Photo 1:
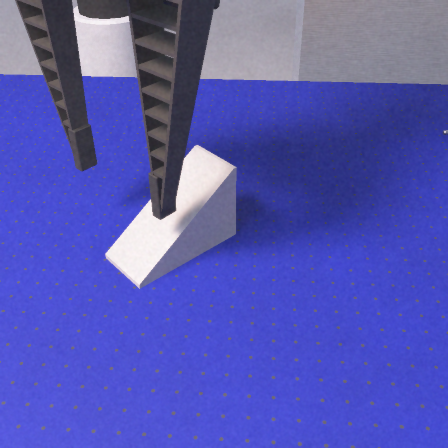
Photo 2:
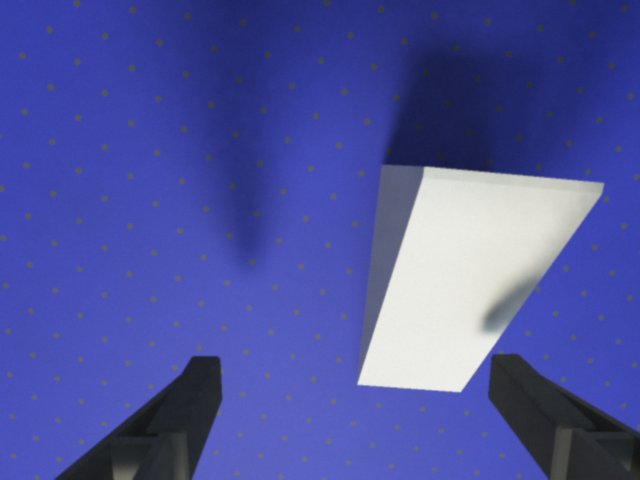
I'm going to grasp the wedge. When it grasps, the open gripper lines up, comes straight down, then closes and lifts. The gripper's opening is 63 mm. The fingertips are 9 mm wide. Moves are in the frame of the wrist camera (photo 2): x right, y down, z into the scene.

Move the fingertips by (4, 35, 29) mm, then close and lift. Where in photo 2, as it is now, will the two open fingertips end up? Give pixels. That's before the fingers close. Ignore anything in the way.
(259, 459) and (463, 456)

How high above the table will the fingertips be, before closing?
14 mm

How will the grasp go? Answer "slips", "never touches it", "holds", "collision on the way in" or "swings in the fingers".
never touches it

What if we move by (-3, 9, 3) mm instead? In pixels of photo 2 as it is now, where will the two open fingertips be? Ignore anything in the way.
(213, 409) and (471, 406)

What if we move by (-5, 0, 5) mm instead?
(204, 371) and (459, 369)

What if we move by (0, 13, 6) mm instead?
(227, 422) and (479, 420)
